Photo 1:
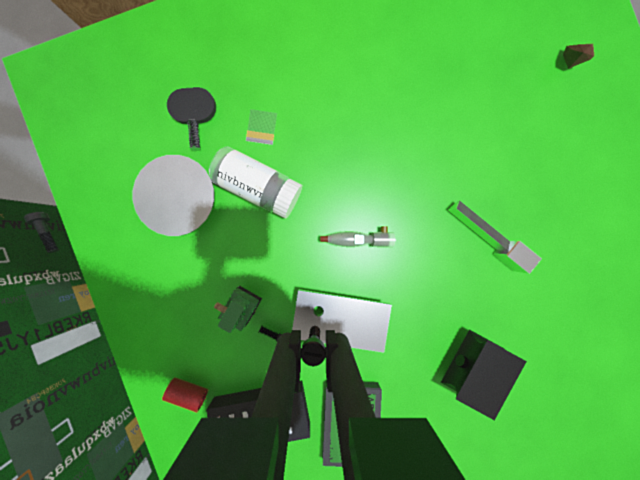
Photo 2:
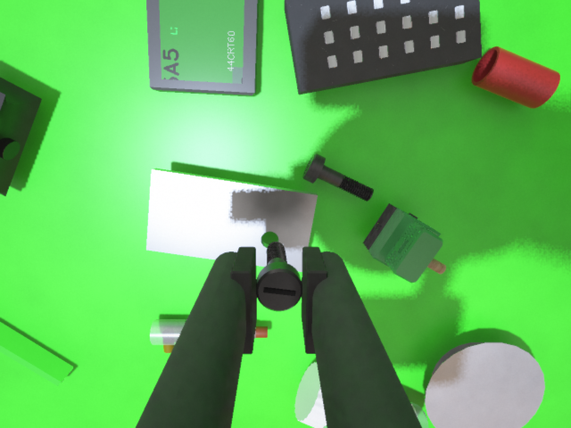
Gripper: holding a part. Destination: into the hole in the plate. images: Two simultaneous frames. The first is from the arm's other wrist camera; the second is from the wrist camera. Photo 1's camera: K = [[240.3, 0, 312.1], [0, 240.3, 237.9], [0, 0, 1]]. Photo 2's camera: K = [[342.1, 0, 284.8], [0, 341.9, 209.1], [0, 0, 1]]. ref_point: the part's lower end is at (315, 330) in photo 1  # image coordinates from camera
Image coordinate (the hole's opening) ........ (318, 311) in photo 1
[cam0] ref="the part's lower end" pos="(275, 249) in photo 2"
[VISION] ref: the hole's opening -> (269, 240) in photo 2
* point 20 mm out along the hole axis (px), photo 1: (319, 318)
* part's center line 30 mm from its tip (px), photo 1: (313, 348)
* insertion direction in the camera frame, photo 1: [0.00, 0.00, 1.00]
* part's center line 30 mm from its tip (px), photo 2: (278, 281)
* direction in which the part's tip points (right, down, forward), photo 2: [-0.06, -0.24, 0.97]
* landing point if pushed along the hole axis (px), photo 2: (276, 229)
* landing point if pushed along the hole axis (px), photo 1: (314, 317)
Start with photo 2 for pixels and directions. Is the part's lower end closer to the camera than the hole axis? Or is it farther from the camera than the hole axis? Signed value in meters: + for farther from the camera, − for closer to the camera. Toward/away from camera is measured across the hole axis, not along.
-0.0058
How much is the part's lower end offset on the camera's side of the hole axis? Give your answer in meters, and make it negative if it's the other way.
0.0058
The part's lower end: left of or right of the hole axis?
right
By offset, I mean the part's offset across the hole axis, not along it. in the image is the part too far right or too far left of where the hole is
too far right
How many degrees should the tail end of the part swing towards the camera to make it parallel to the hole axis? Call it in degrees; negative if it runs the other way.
0.1
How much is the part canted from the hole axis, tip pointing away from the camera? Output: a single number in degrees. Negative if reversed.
-0.1
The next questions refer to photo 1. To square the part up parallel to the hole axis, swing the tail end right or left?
right
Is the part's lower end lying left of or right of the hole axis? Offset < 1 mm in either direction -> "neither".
left
